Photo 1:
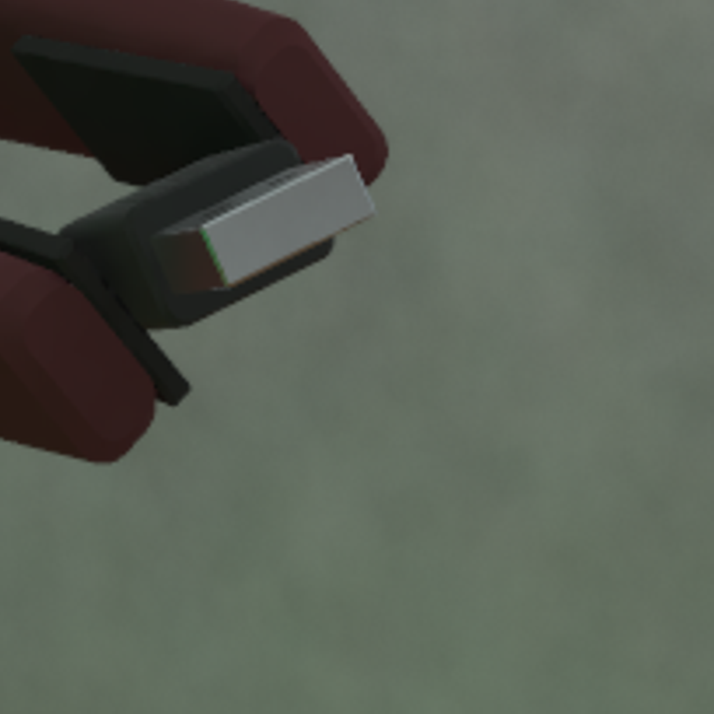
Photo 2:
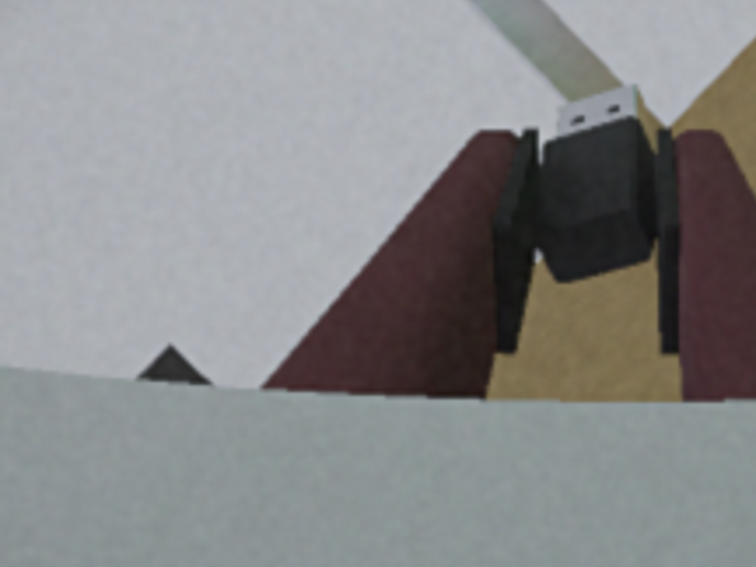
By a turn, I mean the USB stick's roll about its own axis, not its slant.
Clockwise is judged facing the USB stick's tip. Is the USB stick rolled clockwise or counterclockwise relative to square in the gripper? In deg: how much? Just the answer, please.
20.0 degrees clockwise
